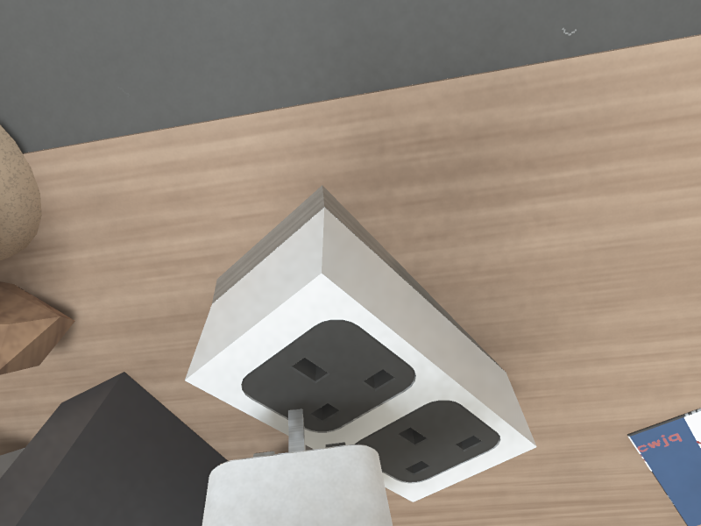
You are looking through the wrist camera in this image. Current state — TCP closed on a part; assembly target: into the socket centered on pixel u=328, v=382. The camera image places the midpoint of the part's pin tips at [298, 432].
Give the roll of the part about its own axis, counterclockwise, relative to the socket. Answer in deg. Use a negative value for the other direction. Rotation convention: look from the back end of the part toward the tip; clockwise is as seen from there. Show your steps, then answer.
Across its tip, its midline runs from [250, 438] to [344, 426]
Matched to the socket, that would run from [266, 454] to [331, 408]
So it's rolled about 43° clockwise
=> -43
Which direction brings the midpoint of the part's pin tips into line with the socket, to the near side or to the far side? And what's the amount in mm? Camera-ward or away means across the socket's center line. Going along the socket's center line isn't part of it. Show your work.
Tip at [298, 432], socket at [328, 382]
Gap along the axis ≈ 5.1 mm
Pushed straight in, it lands at [299, 417]
Its miss has a component of 34.9 px to the far side
Scale that way ≈ 2.07 px/mm
Offset = 34.9 / 2.07 = 16.9 mm
=> near side, 16.9 mm
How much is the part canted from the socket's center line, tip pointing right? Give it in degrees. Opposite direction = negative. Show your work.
Tip at [298, 432]
20 mm back along its center line: [300, 500]
If it were straight, that would be at [292, 501]
The difference has a component of 7.8 px right
At about 3.84 px/mm, that's 7.8 / 3.84 = 2.0 mm
Its back end leans asin(2.0 / 20) = 6° that way, so its tip points left
=> -6
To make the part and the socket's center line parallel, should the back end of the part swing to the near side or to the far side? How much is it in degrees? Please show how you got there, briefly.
Tip at [298, 432]
20 mm back along its center line: [300, 500]
If it were straight, that would be at [292, 501]
The difference has a component of 1.0 px to the near side
At about 1.83 px/mm, that's 1.0 / 1.83 = 0.5 mm
Its back end leans asin(0.5 / 20) = 1° that way, so its tip points to the far side
=> far side, 1 deg
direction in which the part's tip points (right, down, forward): [-0.14, -0.56, 0.81]
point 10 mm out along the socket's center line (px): [328, 413]
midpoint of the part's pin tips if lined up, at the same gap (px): [328, 397]
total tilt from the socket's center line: 6 deg
